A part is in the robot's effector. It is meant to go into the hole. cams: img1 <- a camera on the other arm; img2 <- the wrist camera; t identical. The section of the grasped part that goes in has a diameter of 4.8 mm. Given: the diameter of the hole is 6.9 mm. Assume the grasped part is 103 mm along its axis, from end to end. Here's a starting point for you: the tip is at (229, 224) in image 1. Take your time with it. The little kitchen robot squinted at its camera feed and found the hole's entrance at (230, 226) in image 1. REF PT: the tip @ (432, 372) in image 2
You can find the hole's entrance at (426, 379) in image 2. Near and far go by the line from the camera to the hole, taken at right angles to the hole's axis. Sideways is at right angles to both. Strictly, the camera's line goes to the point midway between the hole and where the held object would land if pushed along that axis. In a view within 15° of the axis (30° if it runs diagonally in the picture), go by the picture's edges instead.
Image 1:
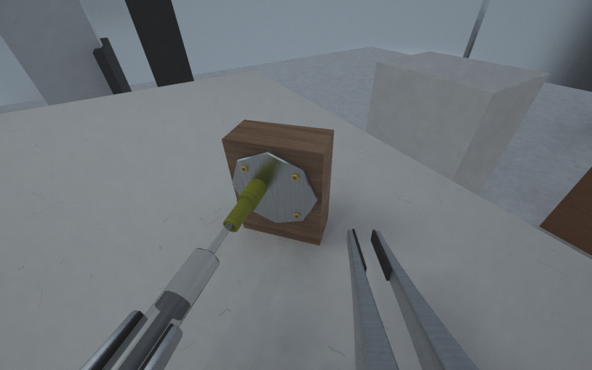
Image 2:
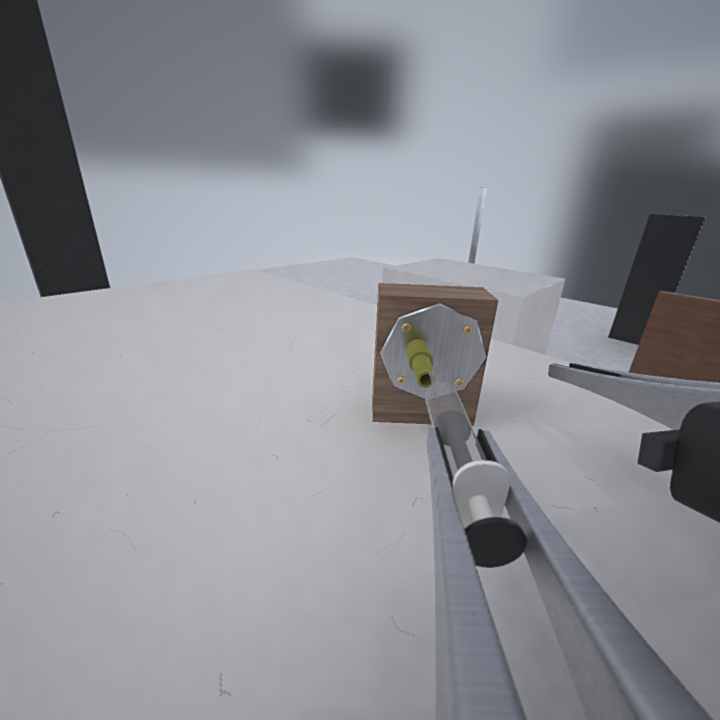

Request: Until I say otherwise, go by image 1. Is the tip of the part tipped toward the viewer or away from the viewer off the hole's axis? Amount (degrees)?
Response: 0.0 deg
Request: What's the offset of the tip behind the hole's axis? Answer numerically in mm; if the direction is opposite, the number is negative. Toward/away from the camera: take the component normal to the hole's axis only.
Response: -5.9
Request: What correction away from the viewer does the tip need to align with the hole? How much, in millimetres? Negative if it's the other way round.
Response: 5.9
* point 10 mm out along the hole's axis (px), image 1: (221, 239)
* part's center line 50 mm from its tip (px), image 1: (172, 306)
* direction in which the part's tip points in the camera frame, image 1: [0.30, -0.60, 0.74]
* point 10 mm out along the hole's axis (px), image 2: (429, 388)
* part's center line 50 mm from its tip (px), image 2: (452, 428)
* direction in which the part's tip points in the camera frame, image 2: [0.02, -0.42, 0.91]
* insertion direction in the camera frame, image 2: [0.02, -0.42, 0.91]
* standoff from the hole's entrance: 2.4 mm
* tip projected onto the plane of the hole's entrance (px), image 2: (432, 370)
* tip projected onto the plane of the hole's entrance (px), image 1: (231, 221)
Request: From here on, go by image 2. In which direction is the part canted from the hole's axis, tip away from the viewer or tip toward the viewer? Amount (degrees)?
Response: 0.0 deg
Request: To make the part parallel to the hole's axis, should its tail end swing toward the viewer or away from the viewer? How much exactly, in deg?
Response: 0.0 deg
